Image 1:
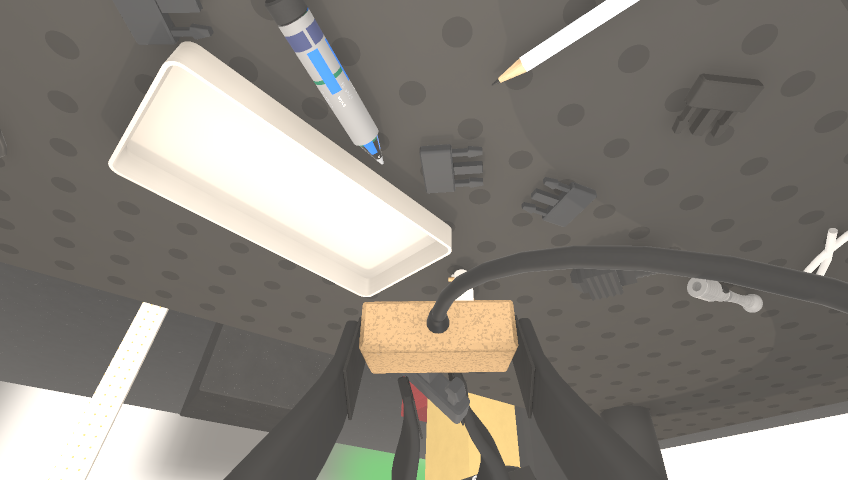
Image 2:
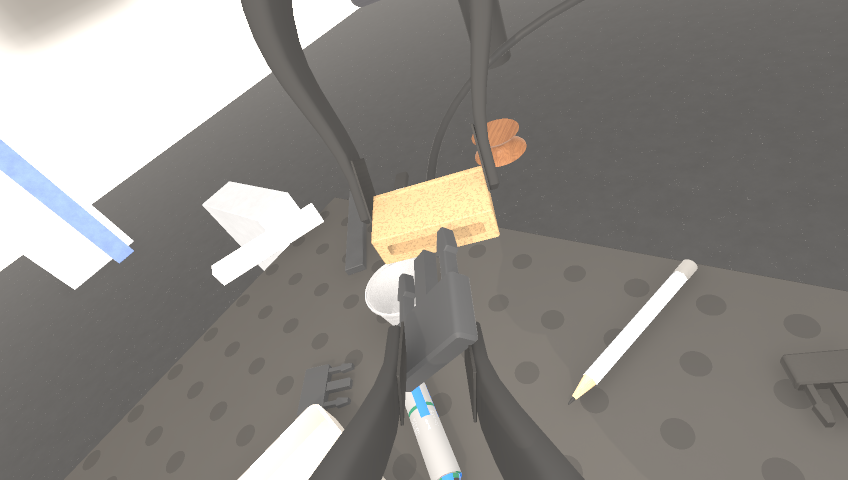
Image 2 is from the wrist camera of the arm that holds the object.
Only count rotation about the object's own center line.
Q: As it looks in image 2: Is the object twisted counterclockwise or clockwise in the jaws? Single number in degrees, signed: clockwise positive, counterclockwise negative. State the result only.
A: 32
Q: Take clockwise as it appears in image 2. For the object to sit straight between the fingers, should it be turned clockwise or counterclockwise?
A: Counterclockwise
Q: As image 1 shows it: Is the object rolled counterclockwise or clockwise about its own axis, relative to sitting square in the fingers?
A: Counterclockwise
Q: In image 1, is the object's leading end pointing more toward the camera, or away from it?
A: Toward
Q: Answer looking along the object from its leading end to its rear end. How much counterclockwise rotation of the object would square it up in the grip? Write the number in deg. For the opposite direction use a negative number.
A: -32
